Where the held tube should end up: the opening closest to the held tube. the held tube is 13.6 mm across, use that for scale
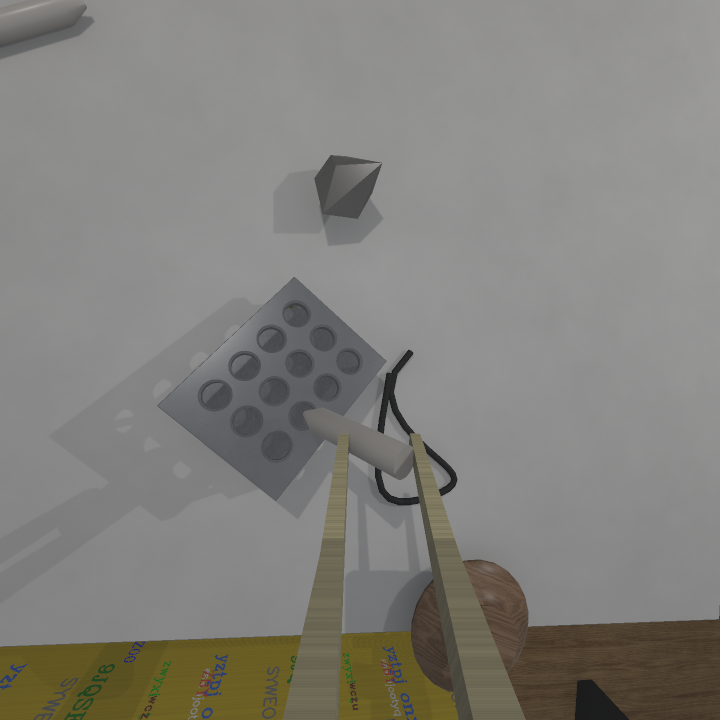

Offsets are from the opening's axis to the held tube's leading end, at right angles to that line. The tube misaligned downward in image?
No

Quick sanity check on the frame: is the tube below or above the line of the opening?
Above

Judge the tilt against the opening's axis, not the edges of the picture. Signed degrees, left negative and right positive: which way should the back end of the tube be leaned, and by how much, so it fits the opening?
-28.3°

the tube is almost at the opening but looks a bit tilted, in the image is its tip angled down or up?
its tip is angled up.

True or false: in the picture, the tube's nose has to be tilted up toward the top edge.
False

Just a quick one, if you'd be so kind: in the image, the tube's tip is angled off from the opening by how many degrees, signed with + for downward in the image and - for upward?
-17.3°
